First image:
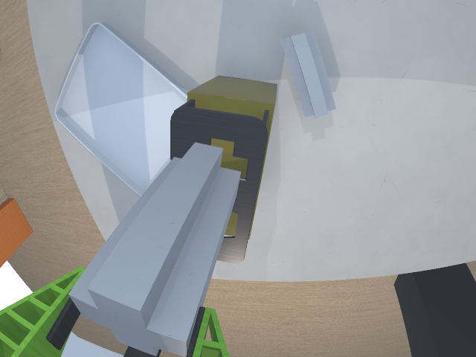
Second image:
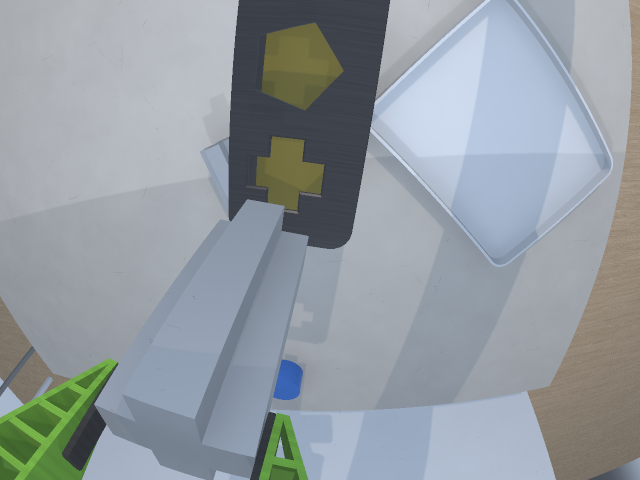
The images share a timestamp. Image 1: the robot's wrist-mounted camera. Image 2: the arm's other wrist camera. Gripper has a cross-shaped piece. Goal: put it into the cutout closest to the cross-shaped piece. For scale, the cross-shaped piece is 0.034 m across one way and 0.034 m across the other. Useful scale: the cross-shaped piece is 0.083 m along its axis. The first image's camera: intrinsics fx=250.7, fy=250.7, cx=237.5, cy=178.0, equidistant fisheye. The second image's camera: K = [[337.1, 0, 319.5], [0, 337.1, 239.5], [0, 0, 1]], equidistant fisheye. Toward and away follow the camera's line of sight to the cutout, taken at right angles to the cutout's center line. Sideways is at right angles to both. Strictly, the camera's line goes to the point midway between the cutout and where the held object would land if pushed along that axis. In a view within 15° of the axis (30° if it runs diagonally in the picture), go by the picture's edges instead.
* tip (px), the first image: [205, 176]
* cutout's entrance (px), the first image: [220, 165]
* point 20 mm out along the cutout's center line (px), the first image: [212, 180]
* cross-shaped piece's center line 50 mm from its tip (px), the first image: [167, 247]
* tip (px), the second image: [262, 243]
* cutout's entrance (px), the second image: [284, 175]
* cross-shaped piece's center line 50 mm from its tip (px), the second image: [218, 338]
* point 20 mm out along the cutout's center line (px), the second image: [275, 191]
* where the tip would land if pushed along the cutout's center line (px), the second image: [281, 203]
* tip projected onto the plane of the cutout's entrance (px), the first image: [222, 145]

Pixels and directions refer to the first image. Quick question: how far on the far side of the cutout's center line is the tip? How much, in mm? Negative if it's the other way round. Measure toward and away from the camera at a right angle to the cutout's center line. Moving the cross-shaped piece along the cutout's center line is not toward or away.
-13.3

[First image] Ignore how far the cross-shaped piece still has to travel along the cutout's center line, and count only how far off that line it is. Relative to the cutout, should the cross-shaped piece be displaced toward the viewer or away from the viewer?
Away from the viewer

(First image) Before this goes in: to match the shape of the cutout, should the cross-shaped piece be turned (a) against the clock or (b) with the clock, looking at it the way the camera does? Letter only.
a

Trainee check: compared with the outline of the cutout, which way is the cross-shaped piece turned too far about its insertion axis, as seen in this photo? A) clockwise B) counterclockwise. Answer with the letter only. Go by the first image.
A

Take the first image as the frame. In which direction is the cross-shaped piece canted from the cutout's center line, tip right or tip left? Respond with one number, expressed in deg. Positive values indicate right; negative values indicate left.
0

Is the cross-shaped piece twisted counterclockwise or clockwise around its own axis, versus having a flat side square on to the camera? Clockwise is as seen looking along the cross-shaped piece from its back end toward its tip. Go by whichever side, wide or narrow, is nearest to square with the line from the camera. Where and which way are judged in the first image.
counterclockwise
